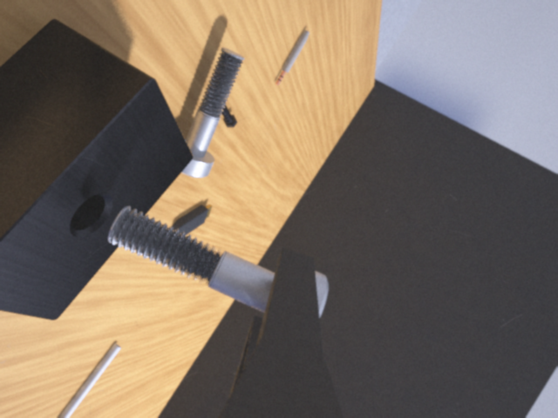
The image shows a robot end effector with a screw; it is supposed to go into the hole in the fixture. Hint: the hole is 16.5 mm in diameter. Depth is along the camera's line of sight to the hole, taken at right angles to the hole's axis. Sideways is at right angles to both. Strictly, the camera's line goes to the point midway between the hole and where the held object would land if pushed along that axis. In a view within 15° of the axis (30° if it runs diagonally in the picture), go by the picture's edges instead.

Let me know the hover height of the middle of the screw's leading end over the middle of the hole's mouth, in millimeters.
13.1

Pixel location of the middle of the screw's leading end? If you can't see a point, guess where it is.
[118, 223]

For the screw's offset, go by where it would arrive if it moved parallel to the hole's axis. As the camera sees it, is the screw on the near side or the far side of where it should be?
the near side

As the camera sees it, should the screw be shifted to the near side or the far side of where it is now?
the far side

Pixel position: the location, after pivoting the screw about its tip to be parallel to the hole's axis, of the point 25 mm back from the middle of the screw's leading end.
[167, 260]

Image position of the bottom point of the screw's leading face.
[108, 240]

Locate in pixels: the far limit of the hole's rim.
[101, 222]

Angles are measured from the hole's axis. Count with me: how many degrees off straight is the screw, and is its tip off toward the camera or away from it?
15 degrees, toward the camera.

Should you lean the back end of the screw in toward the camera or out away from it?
toward

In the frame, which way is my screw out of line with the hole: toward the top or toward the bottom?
top

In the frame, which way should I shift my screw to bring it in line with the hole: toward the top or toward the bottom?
bottom

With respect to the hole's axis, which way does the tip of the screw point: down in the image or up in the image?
down

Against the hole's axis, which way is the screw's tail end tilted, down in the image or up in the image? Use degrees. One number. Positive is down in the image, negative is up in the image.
-12

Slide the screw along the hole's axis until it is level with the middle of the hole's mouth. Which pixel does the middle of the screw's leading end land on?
[93, 205]

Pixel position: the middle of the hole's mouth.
[92, 215]
